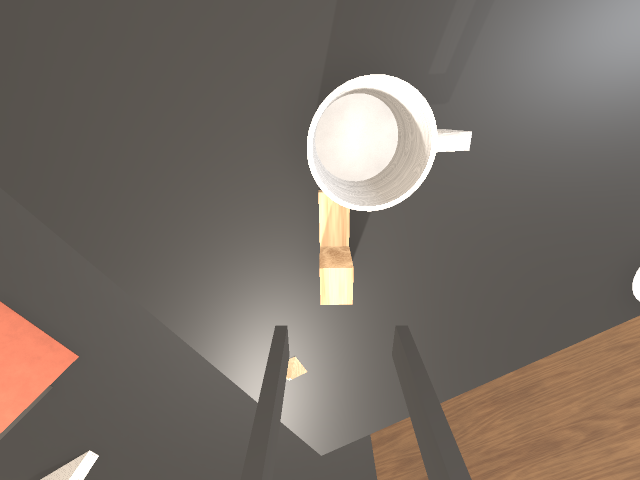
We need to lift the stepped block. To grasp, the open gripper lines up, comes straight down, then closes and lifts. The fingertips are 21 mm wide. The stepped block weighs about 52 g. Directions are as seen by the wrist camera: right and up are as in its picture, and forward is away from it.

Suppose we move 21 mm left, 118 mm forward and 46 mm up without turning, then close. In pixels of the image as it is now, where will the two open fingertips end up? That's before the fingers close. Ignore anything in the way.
(281, 250) and (340, 250)

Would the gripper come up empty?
Yes

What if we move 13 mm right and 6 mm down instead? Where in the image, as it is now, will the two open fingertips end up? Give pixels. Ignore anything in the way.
(312, 349) and (416, 349)

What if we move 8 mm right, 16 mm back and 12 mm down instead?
(301, 372) and (417, 372)

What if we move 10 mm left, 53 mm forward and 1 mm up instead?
(283, 313) and (361, 313)

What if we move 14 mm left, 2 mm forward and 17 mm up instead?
(264, 308) and (367, 308)
